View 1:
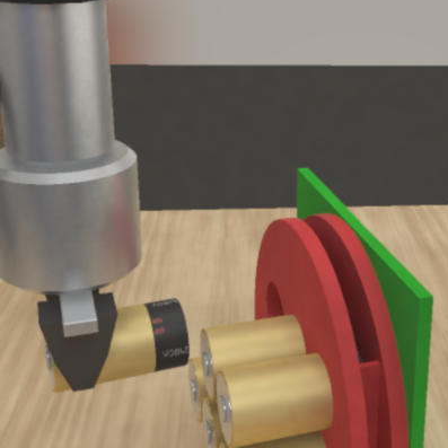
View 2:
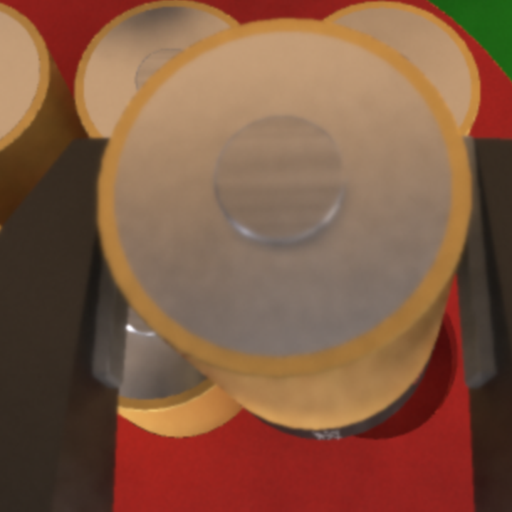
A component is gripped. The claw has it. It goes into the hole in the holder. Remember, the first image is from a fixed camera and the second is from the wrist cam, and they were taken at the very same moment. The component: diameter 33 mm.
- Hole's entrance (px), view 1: [274, 313]
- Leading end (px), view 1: [180, 331]
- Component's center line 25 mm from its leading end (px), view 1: [128, 341]
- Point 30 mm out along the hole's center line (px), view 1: [217, 322]
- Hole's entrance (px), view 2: [372, 348]
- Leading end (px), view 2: [321, 318]
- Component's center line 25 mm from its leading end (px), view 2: [309, 278]
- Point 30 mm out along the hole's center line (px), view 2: [386, 317]
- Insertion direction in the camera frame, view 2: [0.00, 0.45, 0.89]
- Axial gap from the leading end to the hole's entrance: 50.4 mm
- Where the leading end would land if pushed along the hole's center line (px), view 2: [314, 370]
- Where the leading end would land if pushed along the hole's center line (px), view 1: [281, 316]
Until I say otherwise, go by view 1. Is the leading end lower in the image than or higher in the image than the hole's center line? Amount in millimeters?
1.9 mm lower
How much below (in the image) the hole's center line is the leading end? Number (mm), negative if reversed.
1.9
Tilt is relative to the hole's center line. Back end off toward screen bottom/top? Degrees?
Toward screen bottom, 2.4°
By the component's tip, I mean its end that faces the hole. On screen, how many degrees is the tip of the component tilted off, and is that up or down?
2.4°, up
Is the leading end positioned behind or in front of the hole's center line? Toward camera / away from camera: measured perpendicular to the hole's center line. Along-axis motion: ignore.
In front
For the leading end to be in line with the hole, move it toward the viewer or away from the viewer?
Away
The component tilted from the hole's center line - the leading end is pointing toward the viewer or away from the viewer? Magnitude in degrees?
4.3° away
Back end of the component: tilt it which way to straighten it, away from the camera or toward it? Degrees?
Away from the camera, 4.3°
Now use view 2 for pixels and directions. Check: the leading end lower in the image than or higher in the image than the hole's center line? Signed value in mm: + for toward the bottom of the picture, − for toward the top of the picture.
4.1
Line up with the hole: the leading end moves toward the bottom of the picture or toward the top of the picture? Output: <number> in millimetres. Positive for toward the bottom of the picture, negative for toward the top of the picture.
-4.1
